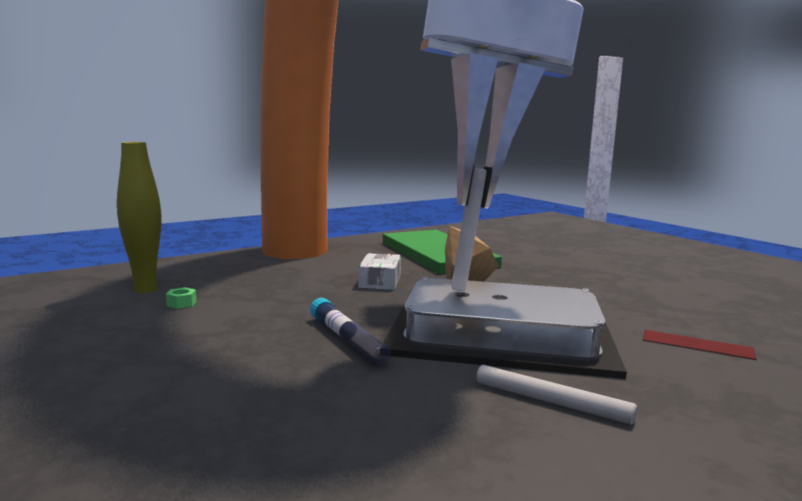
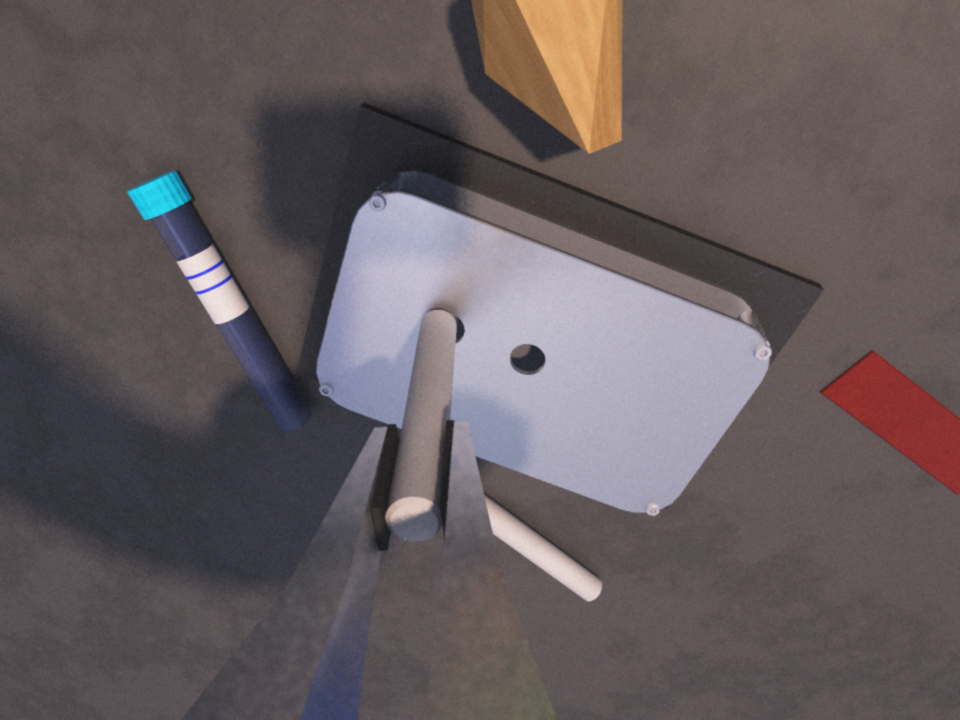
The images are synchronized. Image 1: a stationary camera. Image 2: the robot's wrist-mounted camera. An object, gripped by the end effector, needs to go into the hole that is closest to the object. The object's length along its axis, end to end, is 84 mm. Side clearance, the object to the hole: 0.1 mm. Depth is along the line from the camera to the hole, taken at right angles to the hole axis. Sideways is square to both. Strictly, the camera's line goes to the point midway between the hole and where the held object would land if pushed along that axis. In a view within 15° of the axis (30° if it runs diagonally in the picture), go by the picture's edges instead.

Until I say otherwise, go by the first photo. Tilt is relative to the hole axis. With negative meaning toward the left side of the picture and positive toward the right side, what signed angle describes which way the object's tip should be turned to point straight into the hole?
+7°
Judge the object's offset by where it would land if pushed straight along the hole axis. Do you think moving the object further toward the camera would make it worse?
No
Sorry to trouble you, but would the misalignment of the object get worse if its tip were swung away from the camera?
No
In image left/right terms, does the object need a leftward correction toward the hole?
No
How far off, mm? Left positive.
2.5 mm
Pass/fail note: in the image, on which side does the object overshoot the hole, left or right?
Left
